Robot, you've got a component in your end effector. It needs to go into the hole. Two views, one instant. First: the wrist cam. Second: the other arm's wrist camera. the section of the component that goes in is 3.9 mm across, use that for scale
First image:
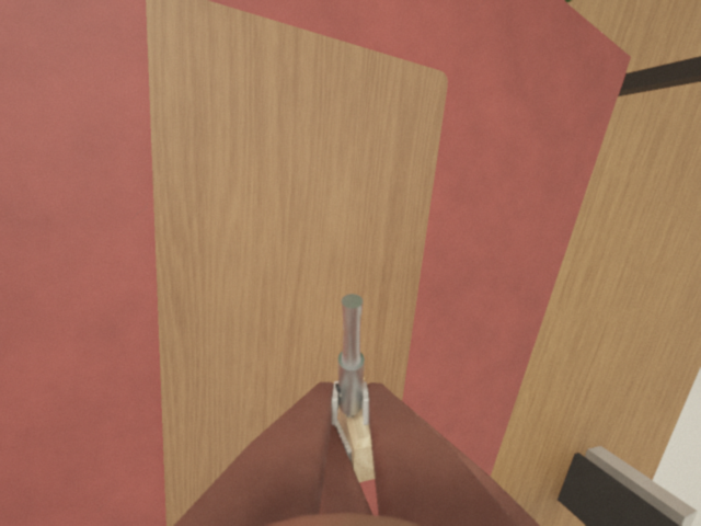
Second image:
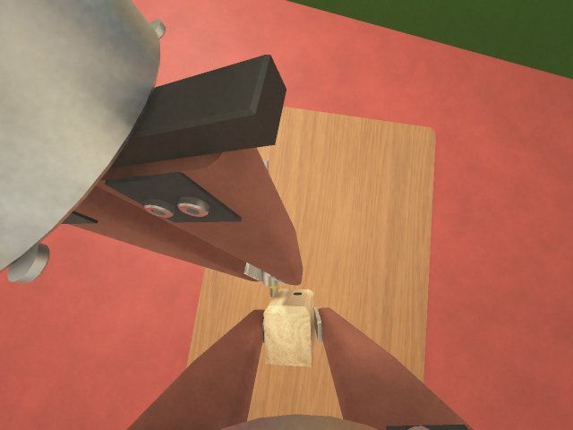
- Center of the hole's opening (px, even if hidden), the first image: (370, 400)
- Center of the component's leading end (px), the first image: (350, 413)
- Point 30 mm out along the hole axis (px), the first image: (373, 348)
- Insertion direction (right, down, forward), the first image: [-0.01, 0.89, 0.45]
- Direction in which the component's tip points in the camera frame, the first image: [-0.01, 0.82, 0.57]
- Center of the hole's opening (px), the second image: (297, 293)
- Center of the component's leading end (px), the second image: (274, 295)
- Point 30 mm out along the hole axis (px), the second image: (296, 233)
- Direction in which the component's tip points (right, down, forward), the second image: [0.09, 0.98, 0.16]
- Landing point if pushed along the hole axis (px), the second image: (274, 296)
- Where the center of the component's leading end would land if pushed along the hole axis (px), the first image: (350, 414)

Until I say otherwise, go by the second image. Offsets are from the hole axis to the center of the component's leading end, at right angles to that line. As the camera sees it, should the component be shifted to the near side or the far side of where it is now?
the far side

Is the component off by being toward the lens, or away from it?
Toward the lens, 3 mm.

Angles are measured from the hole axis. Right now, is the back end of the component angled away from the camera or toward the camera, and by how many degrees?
Toward the camera, 8 degrees

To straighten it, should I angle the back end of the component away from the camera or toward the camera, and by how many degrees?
Away from the camera, 8 degrees

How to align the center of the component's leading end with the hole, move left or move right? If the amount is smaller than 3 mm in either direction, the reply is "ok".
Right
